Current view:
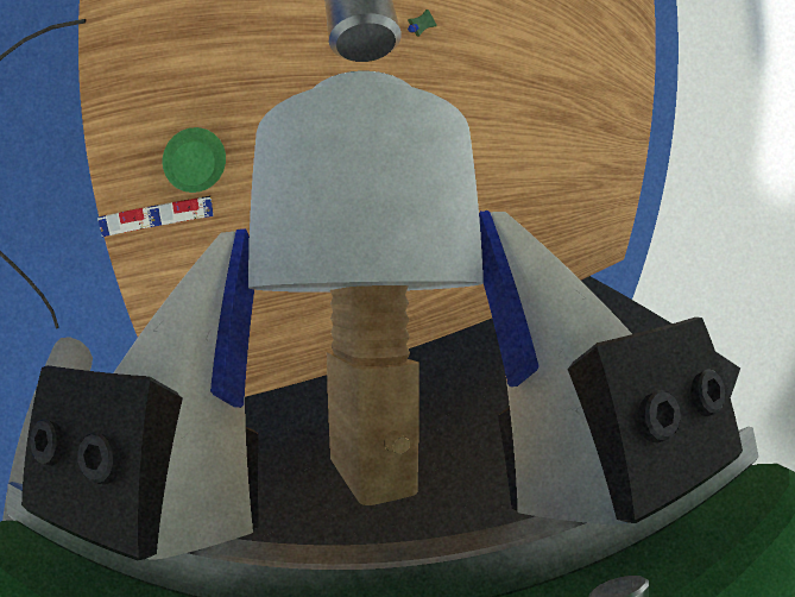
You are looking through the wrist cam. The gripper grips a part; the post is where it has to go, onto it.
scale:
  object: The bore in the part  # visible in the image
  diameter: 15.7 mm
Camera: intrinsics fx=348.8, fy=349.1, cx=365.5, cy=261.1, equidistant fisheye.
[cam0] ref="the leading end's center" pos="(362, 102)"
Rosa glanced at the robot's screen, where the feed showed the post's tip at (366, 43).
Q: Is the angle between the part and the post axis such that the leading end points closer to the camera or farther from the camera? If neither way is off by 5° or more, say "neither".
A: neither

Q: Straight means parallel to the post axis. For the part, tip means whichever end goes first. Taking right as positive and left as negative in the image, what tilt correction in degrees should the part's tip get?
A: -5.9°

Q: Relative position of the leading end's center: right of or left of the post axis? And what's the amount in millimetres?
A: 2 mm left
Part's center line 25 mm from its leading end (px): (364, 240)
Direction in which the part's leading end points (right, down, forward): [-0.02, -0.99, 0.12]

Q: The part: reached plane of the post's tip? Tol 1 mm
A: No
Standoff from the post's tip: 15 mm
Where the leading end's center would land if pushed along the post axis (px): (353, 44)
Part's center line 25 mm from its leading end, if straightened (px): (381, 238)
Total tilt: 5.9°
